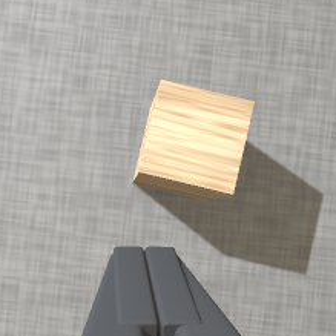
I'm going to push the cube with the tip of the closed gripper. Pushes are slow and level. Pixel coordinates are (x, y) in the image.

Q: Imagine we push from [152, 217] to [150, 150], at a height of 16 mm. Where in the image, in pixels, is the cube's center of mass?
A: [187, 146]

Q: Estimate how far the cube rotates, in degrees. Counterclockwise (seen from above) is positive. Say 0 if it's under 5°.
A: -32
